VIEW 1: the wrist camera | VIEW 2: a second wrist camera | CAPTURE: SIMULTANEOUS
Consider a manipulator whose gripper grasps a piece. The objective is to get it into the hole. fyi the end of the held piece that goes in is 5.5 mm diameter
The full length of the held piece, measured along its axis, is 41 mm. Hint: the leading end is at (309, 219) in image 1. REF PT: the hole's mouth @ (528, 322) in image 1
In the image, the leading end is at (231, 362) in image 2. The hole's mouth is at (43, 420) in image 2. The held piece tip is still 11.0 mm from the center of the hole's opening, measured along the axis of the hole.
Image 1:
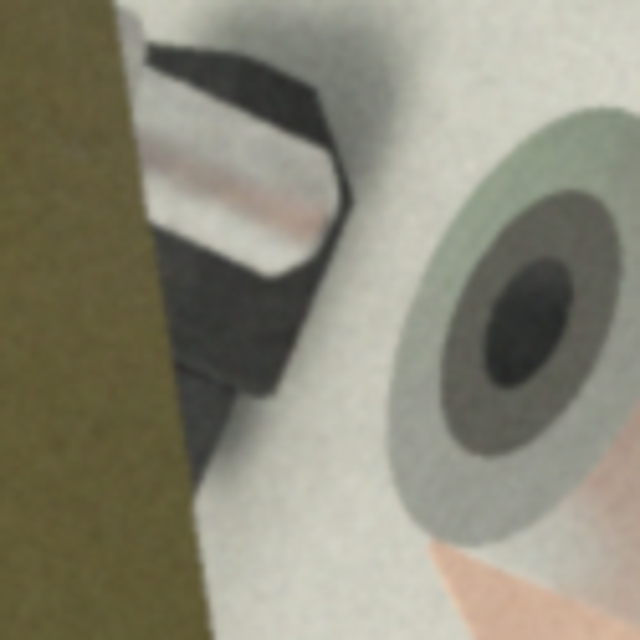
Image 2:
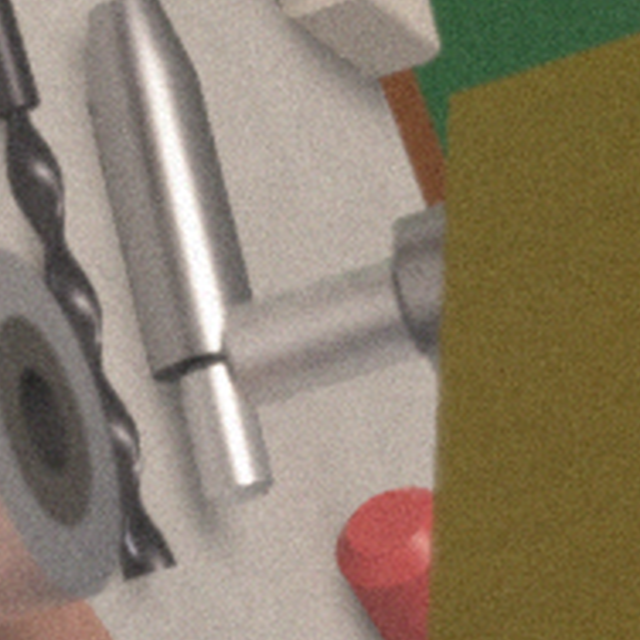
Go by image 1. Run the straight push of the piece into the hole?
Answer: Yes. It's lined up and straight, so push it straight in.
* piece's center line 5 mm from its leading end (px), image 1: (207, 171)
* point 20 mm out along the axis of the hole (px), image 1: (124, 131)
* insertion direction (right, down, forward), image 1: [0.87, 0.42, 0.26]
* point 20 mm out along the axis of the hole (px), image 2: (389, 313)
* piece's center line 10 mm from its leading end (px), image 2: (407, 307)
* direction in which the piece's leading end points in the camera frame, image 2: [-0.93, 0.31, 0.20]
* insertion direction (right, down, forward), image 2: [-0.93, 0.31, 0.20]
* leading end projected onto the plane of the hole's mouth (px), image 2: (43, 420)
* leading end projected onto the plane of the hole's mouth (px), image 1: (528, 322)
